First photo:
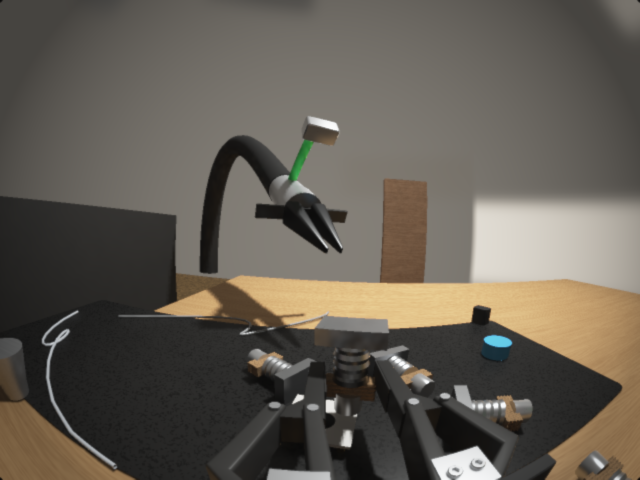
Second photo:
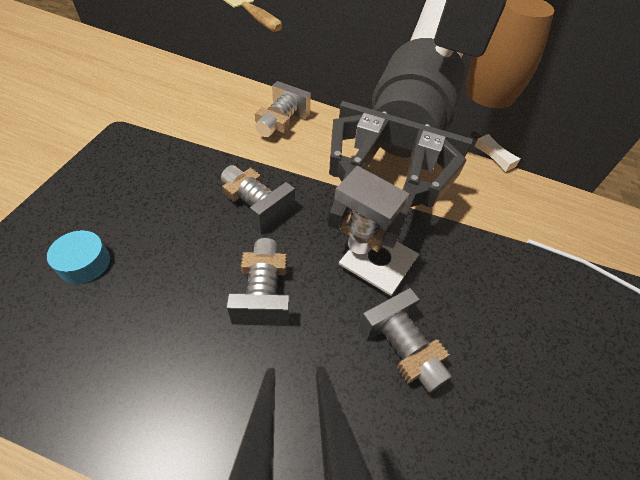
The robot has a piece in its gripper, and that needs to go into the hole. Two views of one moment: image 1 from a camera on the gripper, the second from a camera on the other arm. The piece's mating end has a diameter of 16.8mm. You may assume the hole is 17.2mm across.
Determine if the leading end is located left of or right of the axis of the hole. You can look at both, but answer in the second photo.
Left
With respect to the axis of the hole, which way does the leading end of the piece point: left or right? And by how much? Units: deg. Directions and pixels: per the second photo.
Left, 1°
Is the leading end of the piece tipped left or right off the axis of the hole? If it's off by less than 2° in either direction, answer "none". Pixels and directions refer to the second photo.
none
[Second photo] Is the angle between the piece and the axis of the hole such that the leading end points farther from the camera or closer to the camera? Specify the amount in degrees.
Farther, 3°
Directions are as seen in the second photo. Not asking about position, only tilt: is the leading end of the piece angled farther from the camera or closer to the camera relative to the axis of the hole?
Farther
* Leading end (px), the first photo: (347, 408)
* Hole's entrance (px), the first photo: (321, 419)
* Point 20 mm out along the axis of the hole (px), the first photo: (322, 395)
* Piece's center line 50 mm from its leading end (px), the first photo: (353, 335)
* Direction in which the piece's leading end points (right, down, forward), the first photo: [-0.02, 1.00, -0.02]
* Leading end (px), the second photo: (359, 244)
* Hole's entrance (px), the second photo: (379, 256)
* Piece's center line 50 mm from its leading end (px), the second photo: (371, 198)
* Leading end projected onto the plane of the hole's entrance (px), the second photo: (358, 251)
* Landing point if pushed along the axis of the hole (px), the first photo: (346, 417)
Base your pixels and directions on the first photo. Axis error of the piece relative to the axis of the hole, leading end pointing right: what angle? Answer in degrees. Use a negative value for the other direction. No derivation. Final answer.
+1
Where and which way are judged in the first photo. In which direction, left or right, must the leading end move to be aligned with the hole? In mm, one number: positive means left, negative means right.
+15.3
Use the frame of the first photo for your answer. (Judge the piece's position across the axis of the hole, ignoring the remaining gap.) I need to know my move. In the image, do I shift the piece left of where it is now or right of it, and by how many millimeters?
Left of it, 15.3 mm
